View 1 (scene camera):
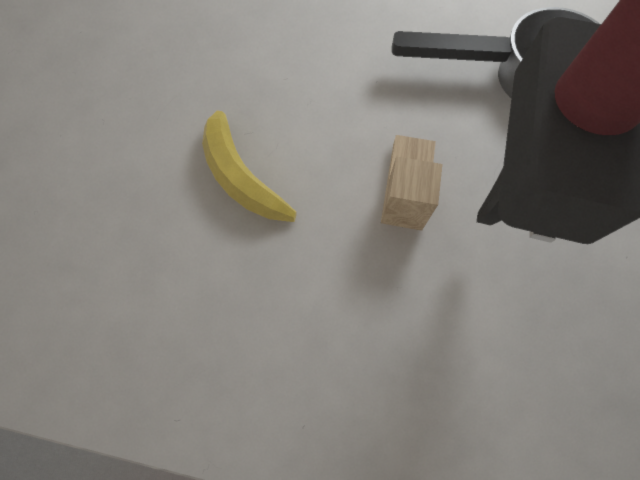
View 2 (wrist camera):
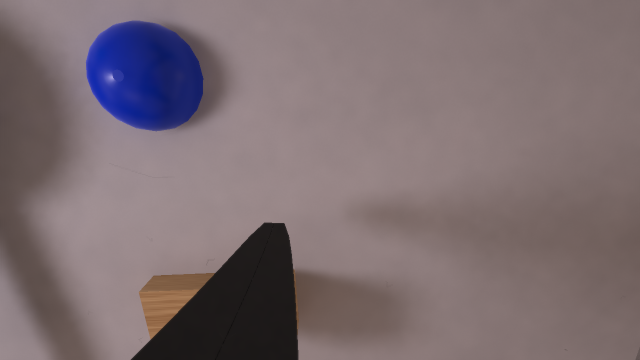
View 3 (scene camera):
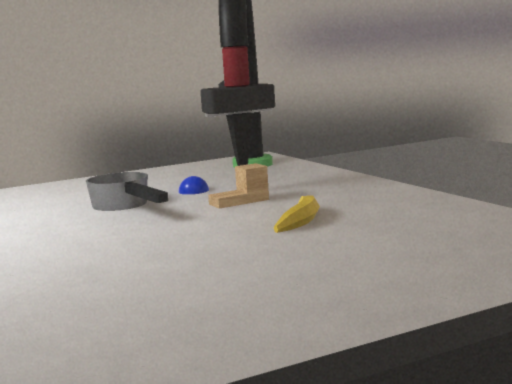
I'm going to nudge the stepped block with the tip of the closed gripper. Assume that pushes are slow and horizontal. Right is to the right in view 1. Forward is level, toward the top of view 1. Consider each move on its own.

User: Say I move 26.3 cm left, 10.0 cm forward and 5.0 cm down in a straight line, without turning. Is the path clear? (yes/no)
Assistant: no

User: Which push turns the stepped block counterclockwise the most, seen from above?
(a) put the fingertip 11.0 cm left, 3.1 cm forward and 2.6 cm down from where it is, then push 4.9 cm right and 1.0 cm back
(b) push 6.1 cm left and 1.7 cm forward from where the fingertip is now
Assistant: (a)

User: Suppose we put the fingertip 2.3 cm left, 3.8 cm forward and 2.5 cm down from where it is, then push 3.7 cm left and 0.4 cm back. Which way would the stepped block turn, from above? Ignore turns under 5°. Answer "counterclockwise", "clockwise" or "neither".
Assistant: clockwise

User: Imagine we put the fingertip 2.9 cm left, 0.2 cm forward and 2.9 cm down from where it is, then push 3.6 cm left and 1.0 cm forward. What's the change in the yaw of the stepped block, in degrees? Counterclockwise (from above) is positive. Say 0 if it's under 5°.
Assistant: -26

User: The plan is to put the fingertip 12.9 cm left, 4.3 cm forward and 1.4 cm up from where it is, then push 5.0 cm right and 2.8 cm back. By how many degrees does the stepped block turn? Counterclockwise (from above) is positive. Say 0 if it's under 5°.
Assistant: 16

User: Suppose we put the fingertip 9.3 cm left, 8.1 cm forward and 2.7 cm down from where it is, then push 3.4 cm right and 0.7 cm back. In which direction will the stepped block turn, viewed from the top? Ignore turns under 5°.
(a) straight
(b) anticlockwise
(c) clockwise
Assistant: c
